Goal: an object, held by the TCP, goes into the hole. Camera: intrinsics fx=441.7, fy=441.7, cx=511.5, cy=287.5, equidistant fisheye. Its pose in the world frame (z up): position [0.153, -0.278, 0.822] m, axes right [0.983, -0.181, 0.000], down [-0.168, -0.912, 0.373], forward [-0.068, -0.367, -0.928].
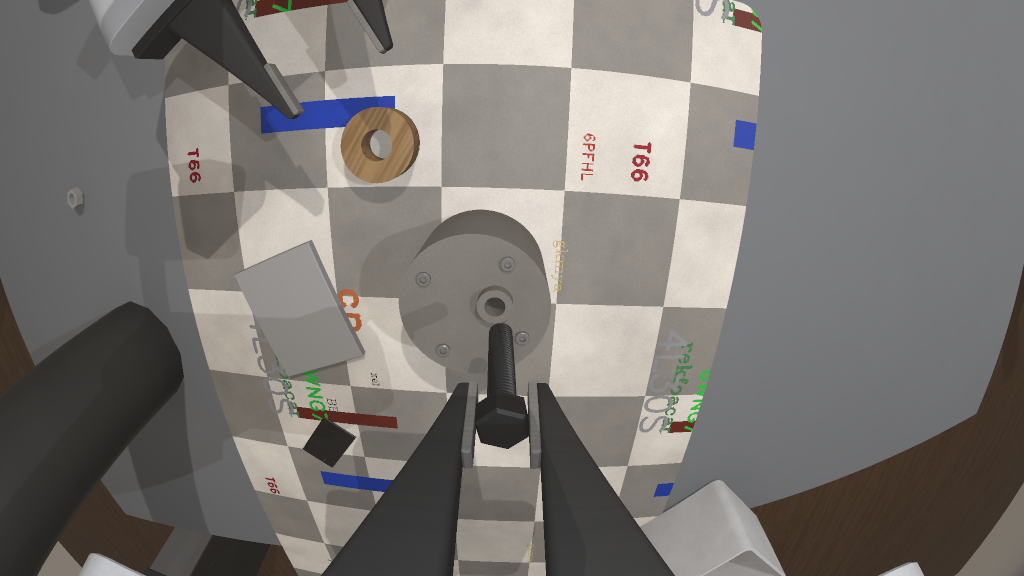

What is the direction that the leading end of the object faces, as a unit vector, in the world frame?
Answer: [-0.02, 0.07, -1.00]

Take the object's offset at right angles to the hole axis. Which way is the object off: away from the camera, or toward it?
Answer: toward

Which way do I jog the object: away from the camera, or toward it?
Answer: away

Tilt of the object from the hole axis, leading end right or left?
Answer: left

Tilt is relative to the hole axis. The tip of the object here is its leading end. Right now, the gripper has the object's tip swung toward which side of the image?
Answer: Left

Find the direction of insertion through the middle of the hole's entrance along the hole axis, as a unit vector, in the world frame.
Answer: [0.00, 0.00, -1.00]

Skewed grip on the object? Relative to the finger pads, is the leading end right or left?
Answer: left

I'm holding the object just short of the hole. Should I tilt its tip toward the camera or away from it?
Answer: Away from the camera.

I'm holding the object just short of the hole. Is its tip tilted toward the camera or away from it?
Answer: Toward the camera.
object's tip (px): (500, 332)
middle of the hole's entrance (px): (494, 307)
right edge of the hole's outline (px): (505, 307)
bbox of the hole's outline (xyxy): [484, 297, 505, 316]
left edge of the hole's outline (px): (484, 306)
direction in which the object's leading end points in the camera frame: [-0.03, -0.43, 0.90]
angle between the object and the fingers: 3°
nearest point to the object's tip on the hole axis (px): (491, 346)
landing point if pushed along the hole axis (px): (502, 294)
